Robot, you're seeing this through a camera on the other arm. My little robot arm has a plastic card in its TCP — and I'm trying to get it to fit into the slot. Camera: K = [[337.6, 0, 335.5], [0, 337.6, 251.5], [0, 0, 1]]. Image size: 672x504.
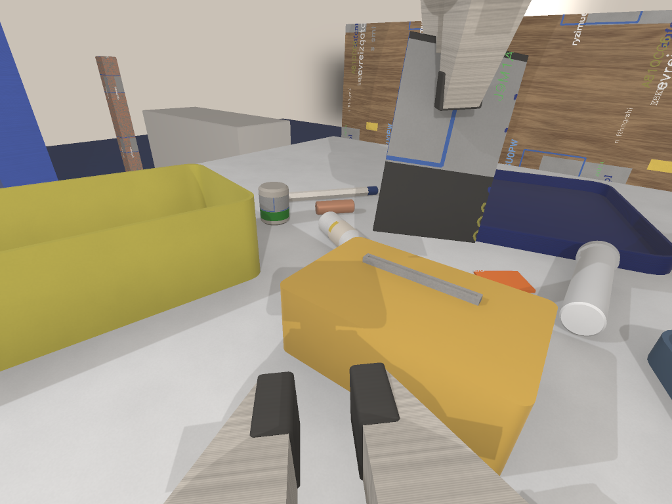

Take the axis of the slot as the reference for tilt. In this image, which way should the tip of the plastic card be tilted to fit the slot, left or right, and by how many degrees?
Right, 3 degrees
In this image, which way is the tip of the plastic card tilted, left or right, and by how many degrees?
Left, 3 degrees
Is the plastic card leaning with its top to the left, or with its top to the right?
Top to the right
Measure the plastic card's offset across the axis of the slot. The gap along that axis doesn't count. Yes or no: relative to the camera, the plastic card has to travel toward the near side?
Yes
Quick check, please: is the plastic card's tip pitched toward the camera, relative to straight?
Yes
